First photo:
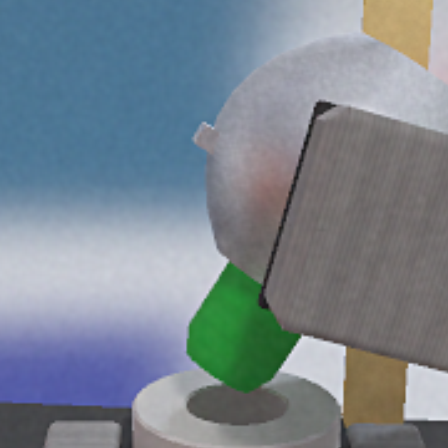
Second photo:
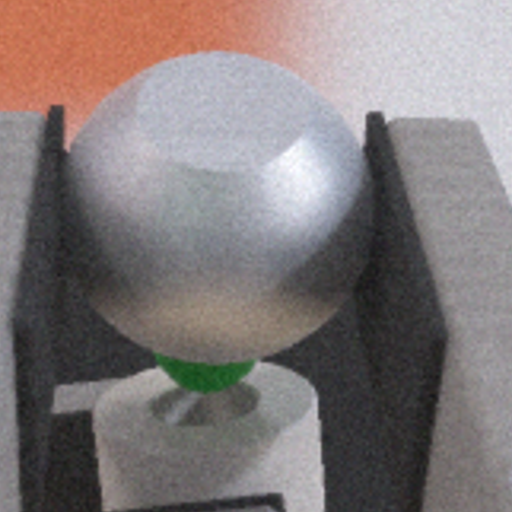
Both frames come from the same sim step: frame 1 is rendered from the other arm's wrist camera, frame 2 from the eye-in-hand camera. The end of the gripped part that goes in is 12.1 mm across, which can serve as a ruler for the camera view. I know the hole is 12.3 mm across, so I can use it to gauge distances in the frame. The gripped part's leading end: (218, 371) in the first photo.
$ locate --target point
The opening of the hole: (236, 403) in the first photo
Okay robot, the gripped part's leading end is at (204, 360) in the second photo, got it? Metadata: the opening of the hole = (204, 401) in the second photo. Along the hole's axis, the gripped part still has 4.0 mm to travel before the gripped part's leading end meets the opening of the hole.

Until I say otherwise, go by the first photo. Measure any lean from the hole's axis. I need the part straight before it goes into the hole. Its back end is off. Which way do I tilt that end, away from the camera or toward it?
Toward the camera.

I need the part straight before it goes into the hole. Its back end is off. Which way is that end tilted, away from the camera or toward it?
Away from the camera.

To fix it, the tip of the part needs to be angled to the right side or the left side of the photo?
It needs to be angled to the right side.

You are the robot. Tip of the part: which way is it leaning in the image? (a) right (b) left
b

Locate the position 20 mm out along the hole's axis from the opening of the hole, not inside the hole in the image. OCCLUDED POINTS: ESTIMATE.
(241, 241)

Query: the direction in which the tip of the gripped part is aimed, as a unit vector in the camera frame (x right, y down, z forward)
[-0.53, 0.80, 0.29]

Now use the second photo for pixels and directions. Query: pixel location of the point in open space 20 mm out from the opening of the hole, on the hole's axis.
(188, 233)

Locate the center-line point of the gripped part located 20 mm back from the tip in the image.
(212, 246)

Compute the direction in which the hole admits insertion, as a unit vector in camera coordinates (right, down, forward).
[0.10, 0.96, 0.27]

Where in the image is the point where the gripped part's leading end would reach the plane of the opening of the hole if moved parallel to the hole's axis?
(207, 392)

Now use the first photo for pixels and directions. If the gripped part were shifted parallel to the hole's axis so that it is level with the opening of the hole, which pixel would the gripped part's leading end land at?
(217, 401)

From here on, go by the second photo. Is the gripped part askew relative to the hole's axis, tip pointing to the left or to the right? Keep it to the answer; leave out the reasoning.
Left

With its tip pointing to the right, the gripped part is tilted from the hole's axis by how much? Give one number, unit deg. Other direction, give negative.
-5

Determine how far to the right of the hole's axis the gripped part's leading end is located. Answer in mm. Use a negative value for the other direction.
+0.5
